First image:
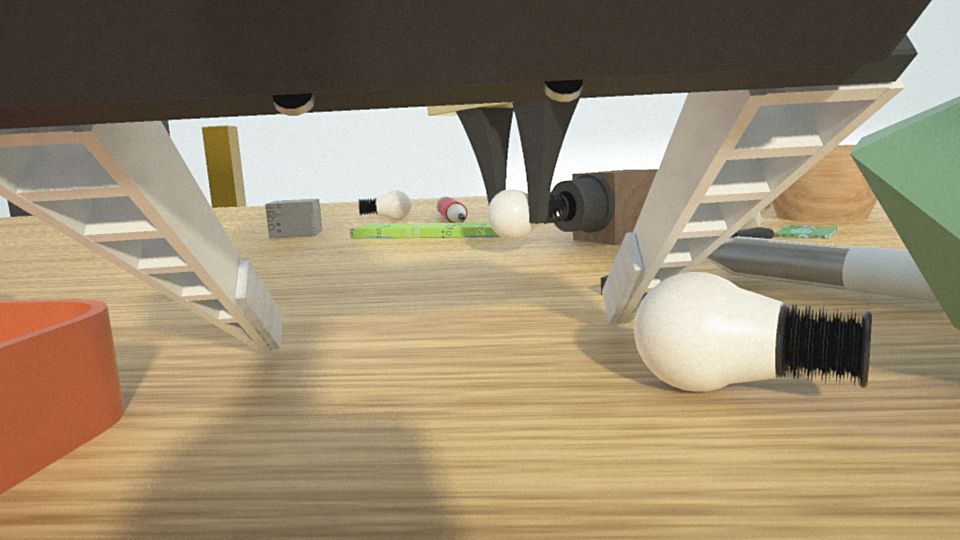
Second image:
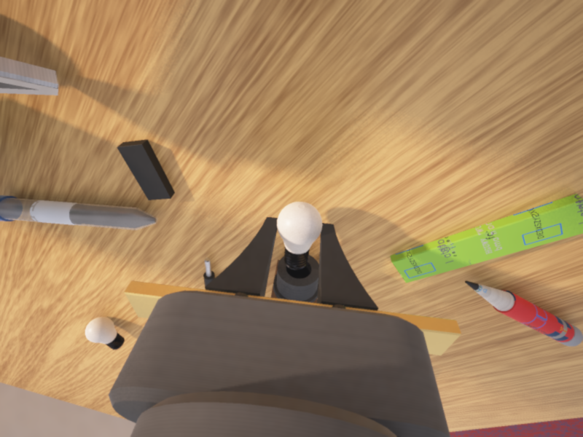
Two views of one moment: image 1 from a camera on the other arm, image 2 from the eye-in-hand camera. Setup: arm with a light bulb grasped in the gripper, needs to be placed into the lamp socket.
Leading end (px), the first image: [559, 207]
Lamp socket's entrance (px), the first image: [565, 206]
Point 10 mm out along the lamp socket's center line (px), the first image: [550, 208]
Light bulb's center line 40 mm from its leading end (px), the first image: [493, 216]
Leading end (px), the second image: [295, 261]
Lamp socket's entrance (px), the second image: [298, 268]
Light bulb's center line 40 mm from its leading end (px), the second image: [301, 207]
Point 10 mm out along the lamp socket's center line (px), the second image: [300, 257]
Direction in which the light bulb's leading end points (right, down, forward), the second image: [-0.06, 0.76, 0.65]
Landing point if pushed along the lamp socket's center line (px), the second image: [295, 267]
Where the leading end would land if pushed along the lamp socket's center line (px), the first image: [568, 206]
